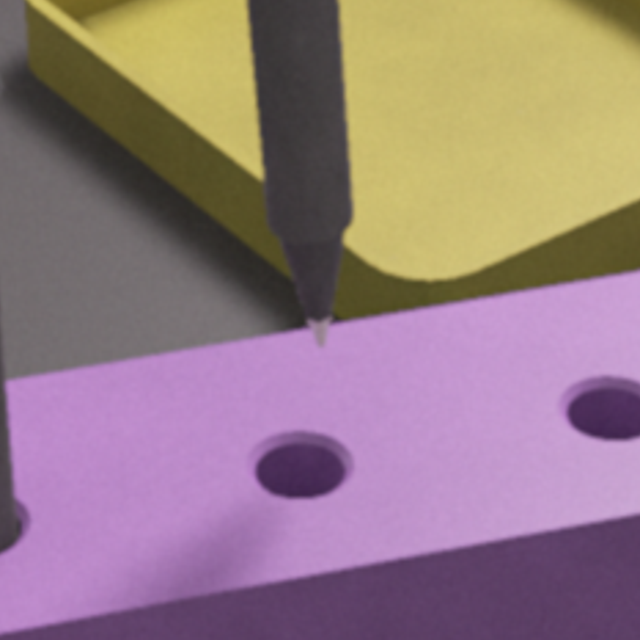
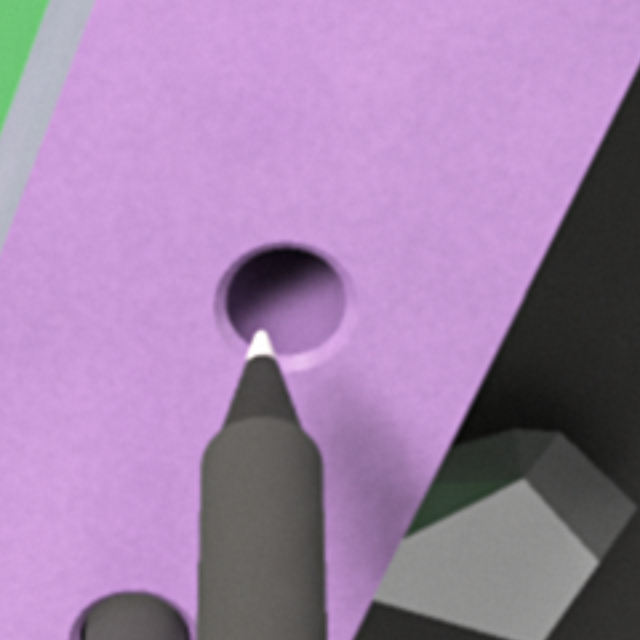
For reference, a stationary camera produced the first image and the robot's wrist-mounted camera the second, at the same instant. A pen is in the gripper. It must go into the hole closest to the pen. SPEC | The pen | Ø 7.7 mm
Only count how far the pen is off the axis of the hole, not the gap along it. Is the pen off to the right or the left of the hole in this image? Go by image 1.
The right
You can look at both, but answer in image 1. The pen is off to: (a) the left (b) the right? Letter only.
b
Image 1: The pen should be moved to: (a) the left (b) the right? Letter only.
a
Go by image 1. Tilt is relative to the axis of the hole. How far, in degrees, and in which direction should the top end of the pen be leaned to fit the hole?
4° to the right
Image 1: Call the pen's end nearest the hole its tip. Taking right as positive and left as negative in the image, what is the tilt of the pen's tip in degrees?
4°
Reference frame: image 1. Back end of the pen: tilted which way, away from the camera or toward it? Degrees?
Toward the camera, 4°
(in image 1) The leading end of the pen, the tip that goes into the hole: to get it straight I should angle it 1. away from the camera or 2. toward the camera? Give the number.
2
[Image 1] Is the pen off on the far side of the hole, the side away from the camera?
Yes
